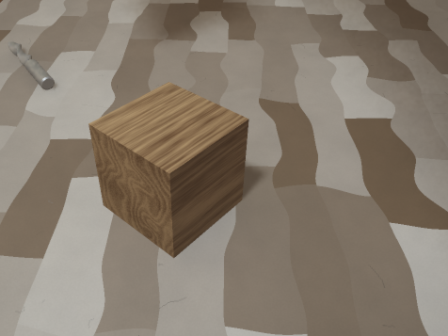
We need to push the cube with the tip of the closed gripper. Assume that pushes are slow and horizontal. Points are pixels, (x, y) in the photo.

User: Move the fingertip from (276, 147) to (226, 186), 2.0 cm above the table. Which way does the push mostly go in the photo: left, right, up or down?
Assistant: left

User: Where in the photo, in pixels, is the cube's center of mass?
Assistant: (171, 164)

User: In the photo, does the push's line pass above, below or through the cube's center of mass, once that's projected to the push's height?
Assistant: Below it

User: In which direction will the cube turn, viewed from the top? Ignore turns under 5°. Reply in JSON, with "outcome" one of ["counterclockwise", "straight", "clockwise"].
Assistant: {"outcome": "clockwise"}
